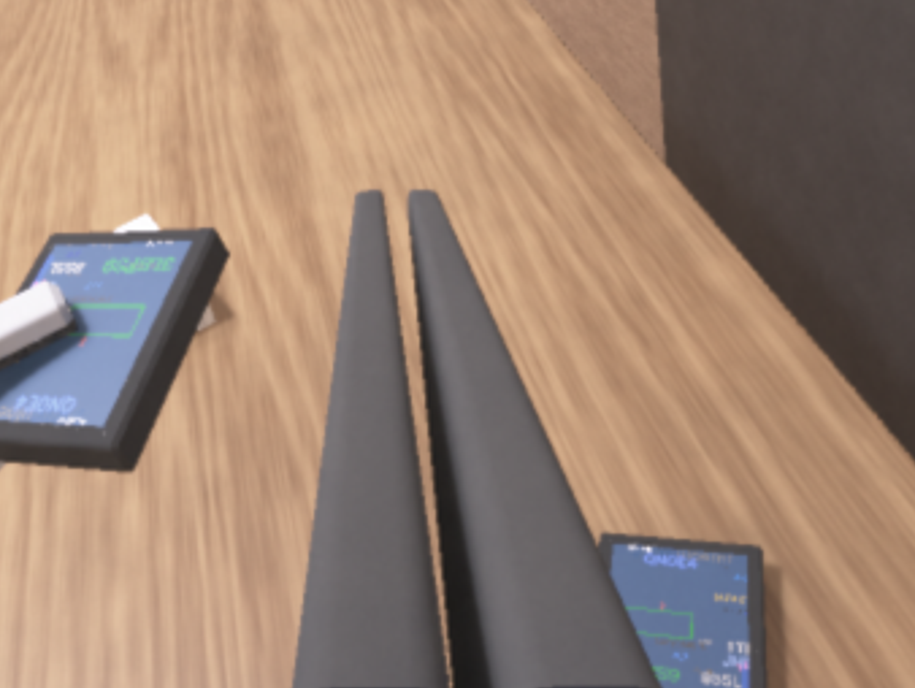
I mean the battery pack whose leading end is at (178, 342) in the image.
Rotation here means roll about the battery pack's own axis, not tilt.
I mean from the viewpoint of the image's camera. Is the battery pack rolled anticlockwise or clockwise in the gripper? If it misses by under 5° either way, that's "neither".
Anticlockwise
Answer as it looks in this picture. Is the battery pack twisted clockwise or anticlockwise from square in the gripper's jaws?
Anticlockwise
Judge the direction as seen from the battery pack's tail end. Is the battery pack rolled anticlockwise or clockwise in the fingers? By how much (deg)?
Clockwise, 10°
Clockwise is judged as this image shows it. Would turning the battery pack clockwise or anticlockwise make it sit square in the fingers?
Clockwise
